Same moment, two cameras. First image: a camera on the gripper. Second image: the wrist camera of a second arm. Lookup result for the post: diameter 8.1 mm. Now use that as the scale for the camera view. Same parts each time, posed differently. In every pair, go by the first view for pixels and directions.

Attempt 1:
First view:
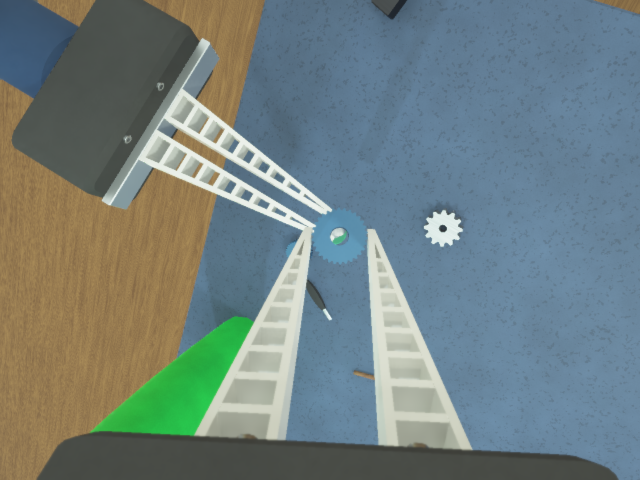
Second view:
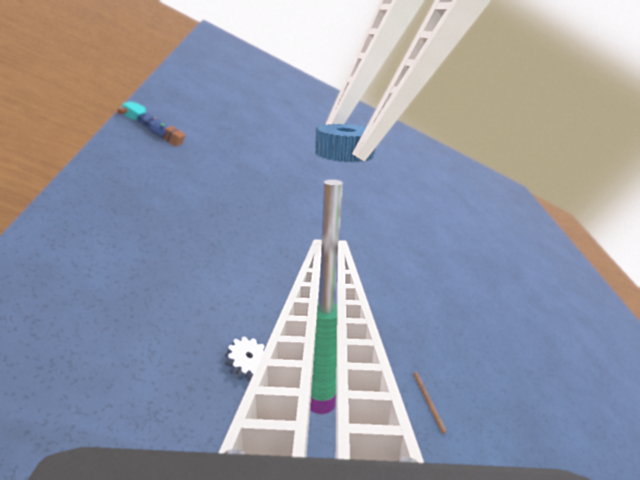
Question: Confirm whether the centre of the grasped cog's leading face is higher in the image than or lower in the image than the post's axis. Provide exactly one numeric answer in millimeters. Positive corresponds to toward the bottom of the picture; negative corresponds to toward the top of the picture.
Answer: 4.7
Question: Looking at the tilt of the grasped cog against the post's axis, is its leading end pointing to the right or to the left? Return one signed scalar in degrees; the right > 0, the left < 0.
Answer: 2.4
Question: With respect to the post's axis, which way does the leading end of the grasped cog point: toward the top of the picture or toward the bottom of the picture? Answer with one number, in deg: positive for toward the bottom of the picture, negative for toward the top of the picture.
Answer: 0.6
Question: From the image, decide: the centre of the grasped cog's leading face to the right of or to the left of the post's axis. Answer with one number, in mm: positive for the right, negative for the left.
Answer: 0.0
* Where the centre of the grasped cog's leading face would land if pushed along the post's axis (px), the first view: [338, 237]
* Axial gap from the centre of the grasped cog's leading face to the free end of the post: 11.9 mm

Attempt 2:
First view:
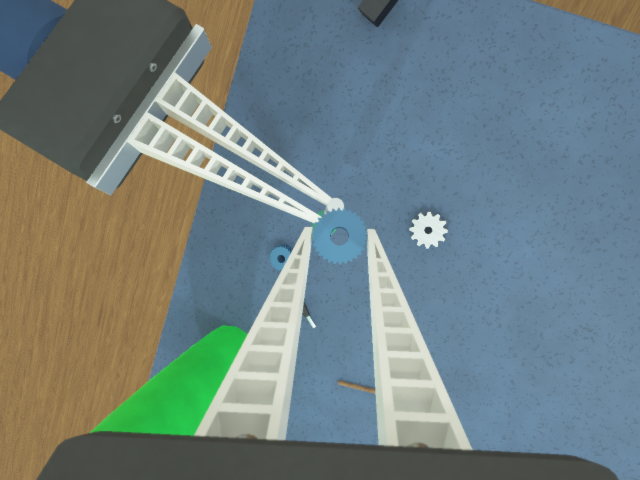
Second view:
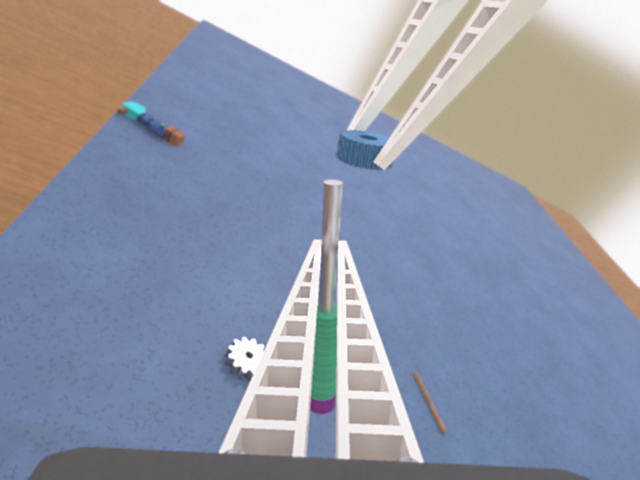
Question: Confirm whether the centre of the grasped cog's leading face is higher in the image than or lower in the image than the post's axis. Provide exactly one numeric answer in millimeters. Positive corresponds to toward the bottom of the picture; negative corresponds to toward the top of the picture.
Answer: 15.9
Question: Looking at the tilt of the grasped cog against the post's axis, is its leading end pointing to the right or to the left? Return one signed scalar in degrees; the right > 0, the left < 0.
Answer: 6.0
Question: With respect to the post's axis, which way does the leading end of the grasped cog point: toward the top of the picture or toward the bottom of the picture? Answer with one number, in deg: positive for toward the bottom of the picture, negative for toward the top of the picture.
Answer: -3.5
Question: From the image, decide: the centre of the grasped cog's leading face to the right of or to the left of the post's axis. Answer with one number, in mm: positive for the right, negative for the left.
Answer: 1.0
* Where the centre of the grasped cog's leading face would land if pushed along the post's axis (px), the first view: [337, 238]
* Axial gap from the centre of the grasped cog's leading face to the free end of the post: 8.2 mm

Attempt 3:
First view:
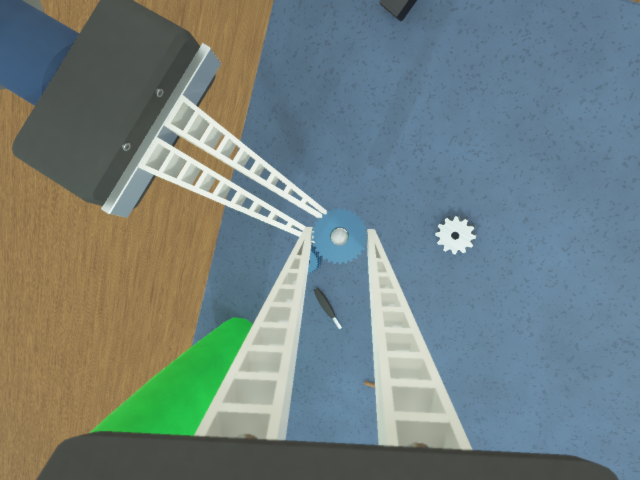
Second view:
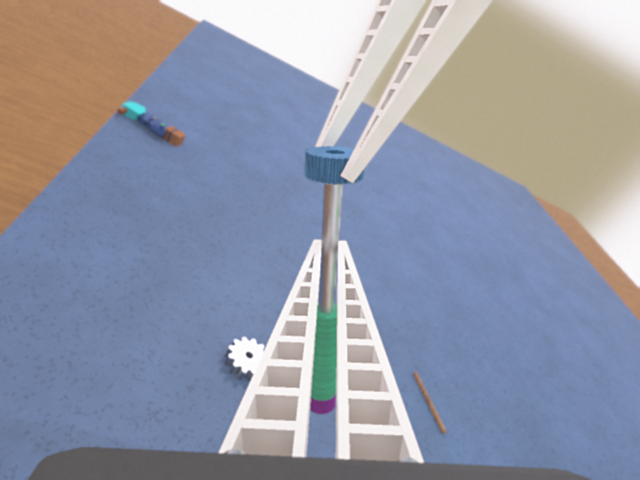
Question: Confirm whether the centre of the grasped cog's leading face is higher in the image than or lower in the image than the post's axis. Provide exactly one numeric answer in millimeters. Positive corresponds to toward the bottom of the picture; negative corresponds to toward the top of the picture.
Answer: 0.0
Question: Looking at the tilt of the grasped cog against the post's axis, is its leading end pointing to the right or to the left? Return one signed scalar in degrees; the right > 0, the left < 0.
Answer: 0.0
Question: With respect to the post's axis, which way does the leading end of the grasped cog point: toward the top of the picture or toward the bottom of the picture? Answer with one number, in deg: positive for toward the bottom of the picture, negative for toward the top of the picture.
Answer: 0.0
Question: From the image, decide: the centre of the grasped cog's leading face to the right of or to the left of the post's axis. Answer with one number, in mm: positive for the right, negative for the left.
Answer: 0.0
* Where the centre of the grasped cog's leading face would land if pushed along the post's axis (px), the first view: [339, 237]
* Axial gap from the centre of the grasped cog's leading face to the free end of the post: 2.8 mm
